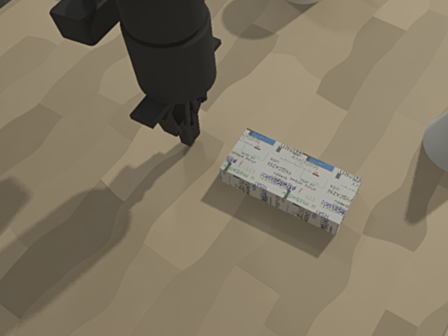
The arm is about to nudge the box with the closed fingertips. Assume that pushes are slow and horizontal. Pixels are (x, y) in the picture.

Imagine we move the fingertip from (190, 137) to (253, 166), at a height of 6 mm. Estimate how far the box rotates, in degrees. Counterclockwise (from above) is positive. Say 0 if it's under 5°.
0
